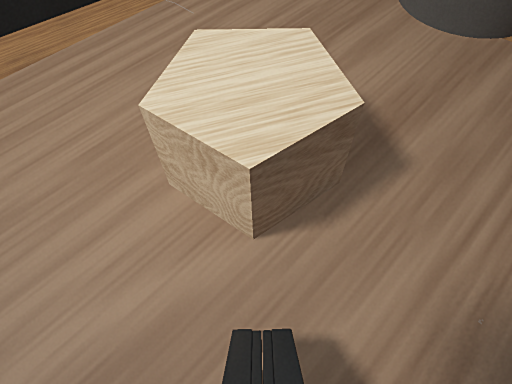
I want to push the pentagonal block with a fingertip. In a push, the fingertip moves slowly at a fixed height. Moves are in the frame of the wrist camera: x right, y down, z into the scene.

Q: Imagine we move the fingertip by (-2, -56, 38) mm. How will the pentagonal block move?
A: It slides along with almost no turn.
